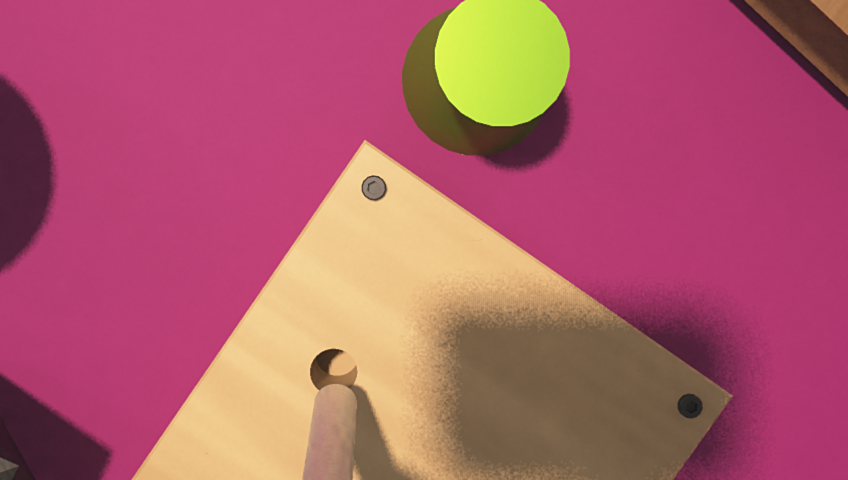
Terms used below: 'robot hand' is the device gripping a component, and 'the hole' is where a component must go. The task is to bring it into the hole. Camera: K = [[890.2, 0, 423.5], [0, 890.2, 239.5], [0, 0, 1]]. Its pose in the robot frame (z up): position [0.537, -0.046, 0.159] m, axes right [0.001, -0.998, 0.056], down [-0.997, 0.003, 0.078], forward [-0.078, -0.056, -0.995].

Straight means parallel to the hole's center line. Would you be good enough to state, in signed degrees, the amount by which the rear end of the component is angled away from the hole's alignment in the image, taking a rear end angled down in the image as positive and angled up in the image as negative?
+12.0°

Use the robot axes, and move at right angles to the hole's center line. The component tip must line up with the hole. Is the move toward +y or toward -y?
+y

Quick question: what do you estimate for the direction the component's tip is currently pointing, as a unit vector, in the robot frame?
[0.21, -0.01, -0.98]

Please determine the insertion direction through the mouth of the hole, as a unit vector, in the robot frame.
[0.00, 0.00, -1.00]

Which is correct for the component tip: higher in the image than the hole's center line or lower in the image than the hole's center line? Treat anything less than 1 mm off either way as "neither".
Lower

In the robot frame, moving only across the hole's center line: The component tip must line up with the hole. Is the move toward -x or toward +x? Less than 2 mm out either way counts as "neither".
+x

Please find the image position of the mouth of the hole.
(333, 371)

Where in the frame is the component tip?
(335, 403)

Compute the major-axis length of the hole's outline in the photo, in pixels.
47 px

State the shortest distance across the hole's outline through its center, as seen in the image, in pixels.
46 px

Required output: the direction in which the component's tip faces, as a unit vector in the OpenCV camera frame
[-0.05, -0.28, 0.96]

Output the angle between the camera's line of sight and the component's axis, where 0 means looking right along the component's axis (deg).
27.0 deg

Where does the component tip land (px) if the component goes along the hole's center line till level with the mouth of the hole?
(338, 388)

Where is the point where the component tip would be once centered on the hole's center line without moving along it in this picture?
(330, 385)
